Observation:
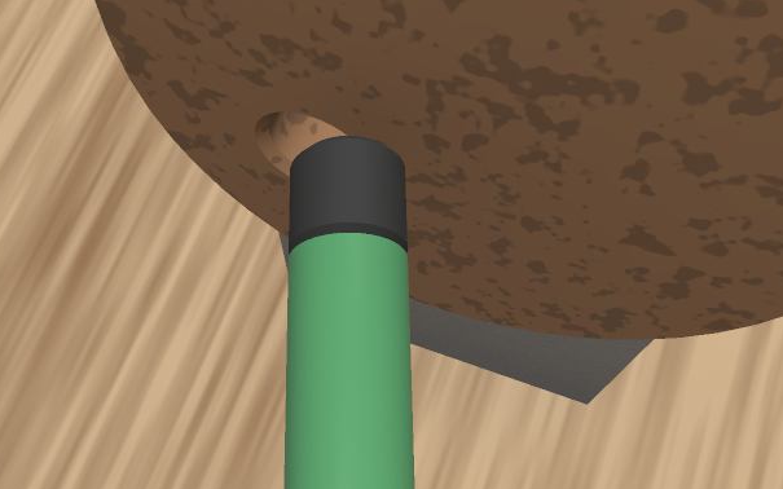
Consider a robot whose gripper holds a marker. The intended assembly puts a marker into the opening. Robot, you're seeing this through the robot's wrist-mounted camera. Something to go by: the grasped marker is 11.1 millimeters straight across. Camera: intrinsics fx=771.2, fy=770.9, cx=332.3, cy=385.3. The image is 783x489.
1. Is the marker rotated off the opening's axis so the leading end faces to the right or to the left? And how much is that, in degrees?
20° left

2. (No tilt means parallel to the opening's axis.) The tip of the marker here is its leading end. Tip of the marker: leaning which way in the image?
Left

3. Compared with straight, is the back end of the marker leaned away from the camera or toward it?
Toward the camera

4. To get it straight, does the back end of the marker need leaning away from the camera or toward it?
Away from the camera

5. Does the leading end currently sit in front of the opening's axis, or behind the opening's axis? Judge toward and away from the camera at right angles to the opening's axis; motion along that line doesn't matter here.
in front

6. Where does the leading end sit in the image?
(347, 163)

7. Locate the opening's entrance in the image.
(313, 155)

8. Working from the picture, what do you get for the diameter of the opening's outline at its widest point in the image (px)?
106

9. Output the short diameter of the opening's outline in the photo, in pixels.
54

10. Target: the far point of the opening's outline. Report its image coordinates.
(304, 179)

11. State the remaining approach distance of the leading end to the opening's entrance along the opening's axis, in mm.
4.9 mm

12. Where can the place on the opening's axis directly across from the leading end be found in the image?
(296, 192)

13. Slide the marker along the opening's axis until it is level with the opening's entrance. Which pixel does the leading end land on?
(365, 122)
